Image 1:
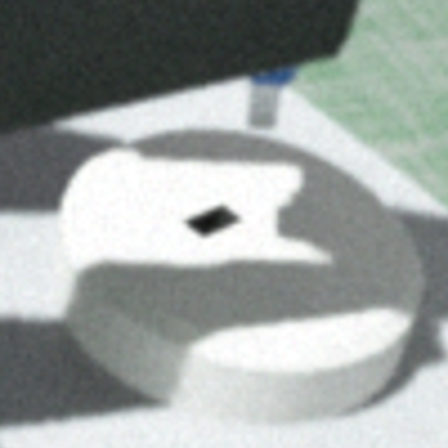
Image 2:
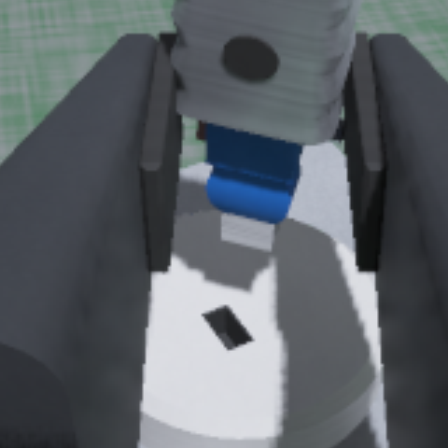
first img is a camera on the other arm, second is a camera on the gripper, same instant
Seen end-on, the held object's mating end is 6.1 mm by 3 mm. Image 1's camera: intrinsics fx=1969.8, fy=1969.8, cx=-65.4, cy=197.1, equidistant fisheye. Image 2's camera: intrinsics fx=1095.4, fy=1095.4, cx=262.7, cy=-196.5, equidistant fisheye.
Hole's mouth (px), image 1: (213,220)
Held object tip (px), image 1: (261,112)
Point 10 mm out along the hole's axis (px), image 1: (233,146)
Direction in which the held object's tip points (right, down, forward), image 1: [-0.03, 0.78, 0.63]
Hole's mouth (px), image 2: (227,327)
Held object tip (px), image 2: (249,236)
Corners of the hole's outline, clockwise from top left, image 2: (203,315), (226,306), (252,339), (228,349)
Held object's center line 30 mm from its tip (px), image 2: (264,50)
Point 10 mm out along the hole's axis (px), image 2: (230,276)
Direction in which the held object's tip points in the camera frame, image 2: [-0.06, 0.87, 0.48]
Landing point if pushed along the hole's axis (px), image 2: (242,320)
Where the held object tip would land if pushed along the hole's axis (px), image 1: (227,232)

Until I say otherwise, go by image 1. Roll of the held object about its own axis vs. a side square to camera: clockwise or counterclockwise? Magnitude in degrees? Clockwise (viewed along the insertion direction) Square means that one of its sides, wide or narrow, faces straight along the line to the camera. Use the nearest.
Can't tell exactly from this view: somewhere between 0° and 31° counterclockwise. A closer look or another angle would help.

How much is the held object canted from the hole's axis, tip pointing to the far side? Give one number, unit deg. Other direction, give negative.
+2

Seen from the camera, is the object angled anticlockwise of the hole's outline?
Yes

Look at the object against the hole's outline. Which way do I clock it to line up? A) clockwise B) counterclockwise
A

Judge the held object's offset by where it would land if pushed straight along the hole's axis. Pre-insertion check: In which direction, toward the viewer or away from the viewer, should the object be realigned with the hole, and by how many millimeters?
Away from the viewer, 1.3 mm

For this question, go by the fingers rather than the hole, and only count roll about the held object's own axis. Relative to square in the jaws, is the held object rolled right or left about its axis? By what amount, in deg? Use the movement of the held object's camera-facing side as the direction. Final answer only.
Left, 15°

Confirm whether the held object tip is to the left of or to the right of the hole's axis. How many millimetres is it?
Right, 1.9 mm

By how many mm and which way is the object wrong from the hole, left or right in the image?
1.9 mm right
